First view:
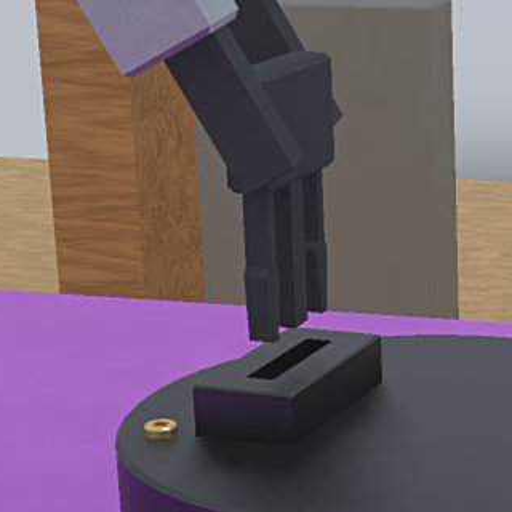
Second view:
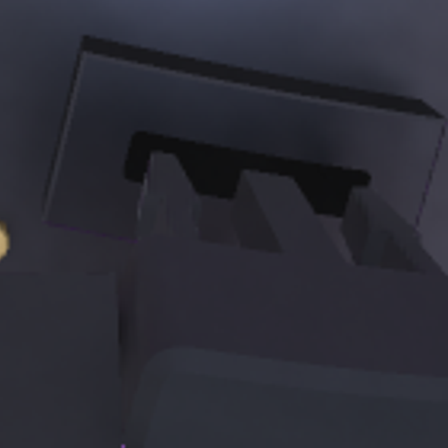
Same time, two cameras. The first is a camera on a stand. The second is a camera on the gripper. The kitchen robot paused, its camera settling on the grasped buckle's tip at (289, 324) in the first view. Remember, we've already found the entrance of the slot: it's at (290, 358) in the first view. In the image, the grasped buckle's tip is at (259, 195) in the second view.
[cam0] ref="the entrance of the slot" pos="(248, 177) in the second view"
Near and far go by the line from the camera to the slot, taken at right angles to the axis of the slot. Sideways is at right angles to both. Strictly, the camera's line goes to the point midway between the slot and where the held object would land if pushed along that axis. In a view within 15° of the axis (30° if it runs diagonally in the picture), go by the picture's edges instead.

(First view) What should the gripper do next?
It's lined up and straight, so push it straight in.
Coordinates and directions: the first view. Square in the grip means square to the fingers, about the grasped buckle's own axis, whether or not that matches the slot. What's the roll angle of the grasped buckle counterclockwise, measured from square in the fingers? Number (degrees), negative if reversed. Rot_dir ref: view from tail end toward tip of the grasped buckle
-15
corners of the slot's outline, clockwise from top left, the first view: (244, 377), (306, 338), (333, 340), (272, 380)
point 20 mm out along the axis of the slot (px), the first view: (284, 244)
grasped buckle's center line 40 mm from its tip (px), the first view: (279, 89)
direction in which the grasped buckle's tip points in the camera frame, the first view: [0.00, 0.95, 0.31]
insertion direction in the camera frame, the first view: [0.01, 0.95, 0.30]
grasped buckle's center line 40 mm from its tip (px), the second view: (368, 406)
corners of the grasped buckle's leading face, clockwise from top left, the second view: (152, 150), (376, 189), (362, 236), (139, 198)
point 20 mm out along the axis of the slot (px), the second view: (286, 252)
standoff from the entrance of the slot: 6 mm
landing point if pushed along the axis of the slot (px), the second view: (250, 176)
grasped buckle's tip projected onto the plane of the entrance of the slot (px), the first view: (290, 358)
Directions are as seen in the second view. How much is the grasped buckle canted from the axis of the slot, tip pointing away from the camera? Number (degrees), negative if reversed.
0
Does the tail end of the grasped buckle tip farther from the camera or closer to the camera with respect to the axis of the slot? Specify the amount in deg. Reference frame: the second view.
0°
